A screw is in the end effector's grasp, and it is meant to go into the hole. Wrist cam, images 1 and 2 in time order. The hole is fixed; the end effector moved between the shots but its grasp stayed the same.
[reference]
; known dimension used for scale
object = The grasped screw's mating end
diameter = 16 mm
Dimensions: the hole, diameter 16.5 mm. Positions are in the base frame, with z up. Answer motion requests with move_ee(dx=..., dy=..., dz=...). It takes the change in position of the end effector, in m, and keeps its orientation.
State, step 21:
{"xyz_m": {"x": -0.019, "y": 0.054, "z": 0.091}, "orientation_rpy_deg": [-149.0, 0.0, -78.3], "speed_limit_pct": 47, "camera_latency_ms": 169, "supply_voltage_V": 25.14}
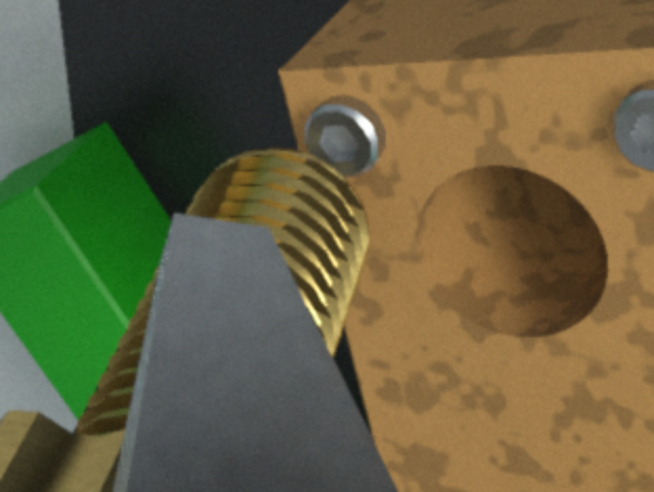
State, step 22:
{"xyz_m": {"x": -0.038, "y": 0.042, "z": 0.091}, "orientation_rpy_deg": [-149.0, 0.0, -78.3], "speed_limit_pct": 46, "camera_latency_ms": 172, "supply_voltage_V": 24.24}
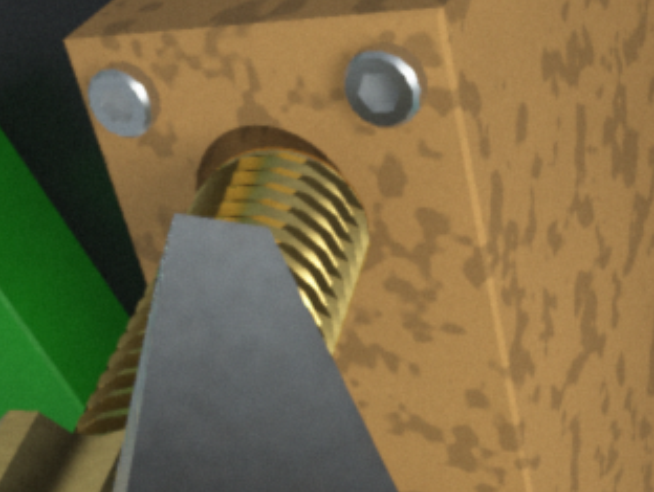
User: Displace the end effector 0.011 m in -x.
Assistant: move_ee(dx=-0.011, dy=0.000, dz=0.000)

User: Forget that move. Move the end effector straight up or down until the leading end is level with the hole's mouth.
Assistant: move_ee(dx=0.000, dy=0.000, dz=-0.004)

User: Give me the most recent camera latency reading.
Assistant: 172 ms
